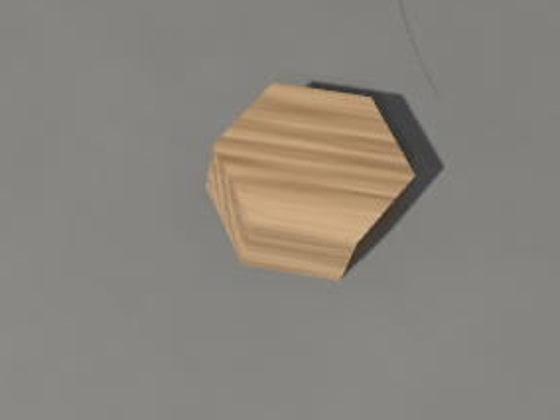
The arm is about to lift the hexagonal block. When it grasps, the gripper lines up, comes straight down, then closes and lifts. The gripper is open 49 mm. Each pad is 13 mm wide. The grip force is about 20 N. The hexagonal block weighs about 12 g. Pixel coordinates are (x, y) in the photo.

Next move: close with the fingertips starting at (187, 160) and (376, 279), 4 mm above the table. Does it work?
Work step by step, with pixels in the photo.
Way in: clear.
The fingers overlap it by 13 mm from their tips.
Width at the pads: 36 mm
Once gripped, the pads press on it head-on.
Weight: about 12 g
Center of mass: (306, 181), 9 mm horizontally from the middle of where it's gripped
The pads can hold that.
Answer: Yes.
